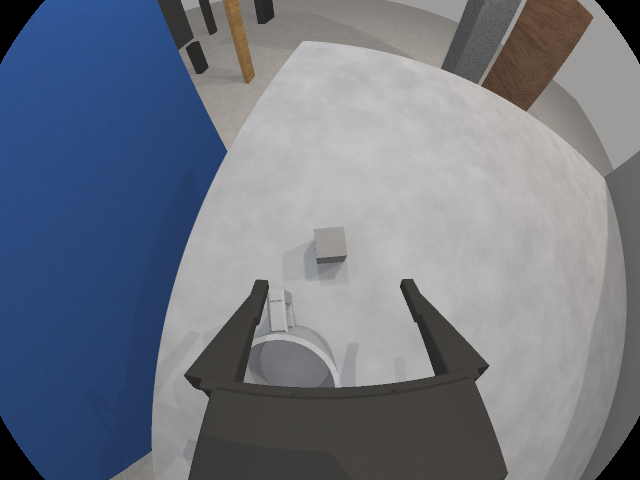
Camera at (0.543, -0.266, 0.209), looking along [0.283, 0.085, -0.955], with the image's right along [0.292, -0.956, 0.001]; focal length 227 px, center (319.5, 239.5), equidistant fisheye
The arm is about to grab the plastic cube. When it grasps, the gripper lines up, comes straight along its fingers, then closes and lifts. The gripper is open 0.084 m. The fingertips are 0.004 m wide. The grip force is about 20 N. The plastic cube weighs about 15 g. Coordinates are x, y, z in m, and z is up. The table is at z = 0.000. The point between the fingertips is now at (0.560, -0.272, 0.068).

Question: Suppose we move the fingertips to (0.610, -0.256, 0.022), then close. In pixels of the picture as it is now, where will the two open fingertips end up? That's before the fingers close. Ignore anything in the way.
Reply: (283, 229) and (377, 229)

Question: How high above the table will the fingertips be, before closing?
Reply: 0.022 m

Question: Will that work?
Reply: Yes

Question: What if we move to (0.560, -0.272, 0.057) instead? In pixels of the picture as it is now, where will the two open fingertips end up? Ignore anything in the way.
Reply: (272, 285) and (394, 285)

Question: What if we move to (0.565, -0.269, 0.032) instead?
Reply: (278, 282) and (384, 281)

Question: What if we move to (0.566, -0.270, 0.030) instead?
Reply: (279, 281) and (384, 280)

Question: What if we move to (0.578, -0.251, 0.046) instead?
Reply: (257, 255) and (369, 256)
